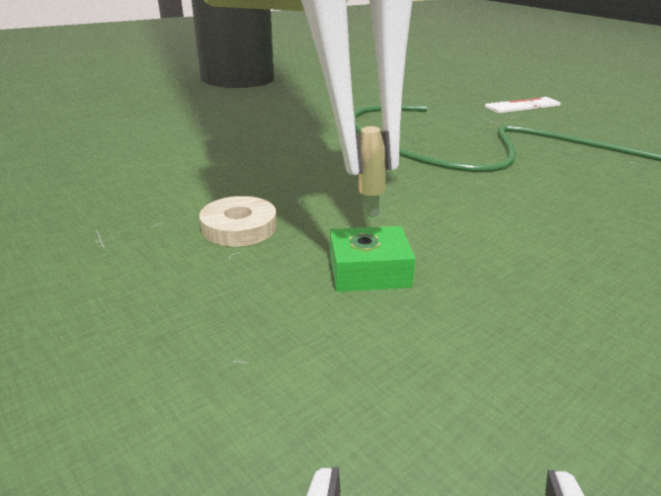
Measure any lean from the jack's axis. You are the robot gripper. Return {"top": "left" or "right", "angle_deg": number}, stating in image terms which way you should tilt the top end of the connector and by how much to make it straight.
{"top": "right", "angle_deg": 4}

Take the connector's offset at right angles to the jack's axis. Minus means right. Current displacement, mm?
-2.7 mm

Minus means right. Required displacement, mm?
2.7 mm

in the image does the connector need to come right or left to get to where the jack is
left
